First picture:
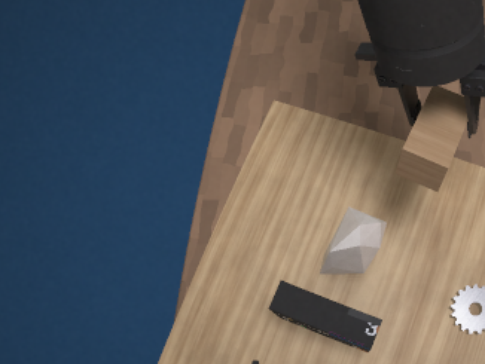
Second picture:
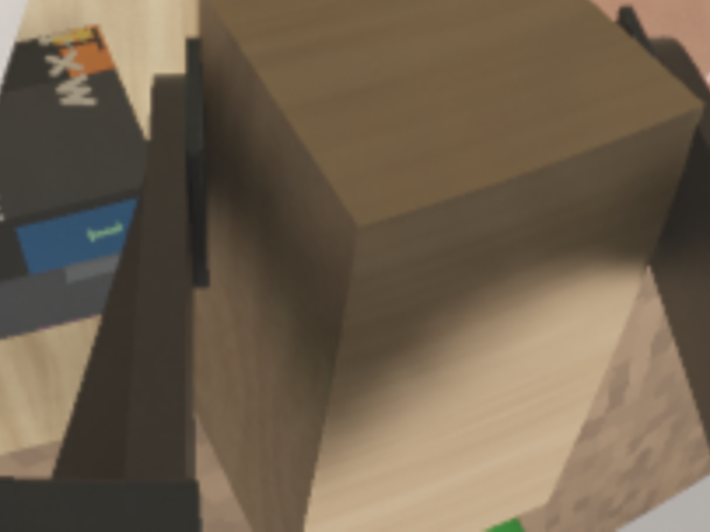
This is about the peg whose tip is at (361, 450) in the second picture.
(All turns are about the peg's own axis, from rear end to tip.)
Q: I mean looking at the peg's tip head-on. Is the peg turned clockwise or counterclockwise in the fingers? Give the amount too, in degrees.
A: clockwise, 20°

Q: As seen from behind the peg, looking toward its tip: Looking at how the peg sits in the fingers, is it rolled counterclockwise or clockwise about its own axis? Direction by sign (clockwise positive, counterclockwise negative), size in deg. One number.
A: -20

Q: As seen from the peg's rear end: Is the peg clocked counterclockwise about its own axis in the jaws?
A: yes
